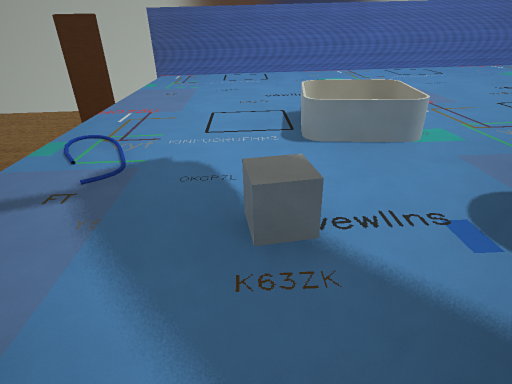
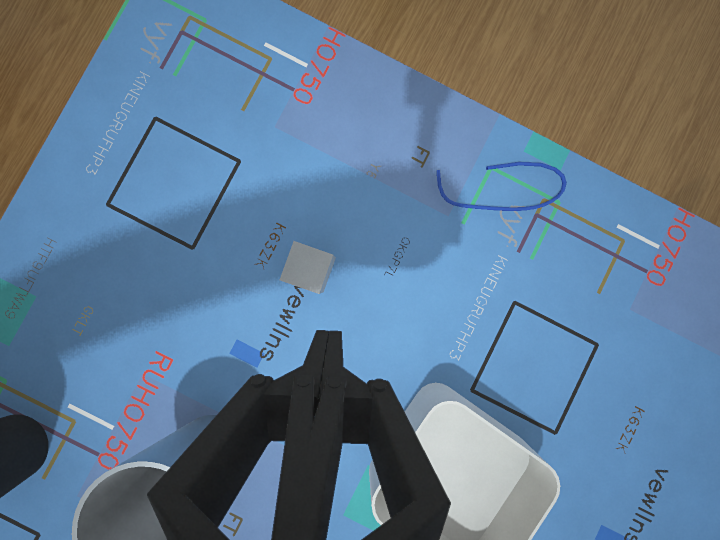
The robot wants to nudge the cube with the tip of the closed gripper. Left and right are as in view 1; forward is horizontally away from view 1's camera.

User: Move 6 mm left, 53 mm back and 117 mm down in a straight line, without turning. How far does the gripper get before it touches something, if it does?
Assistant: About 104 mm
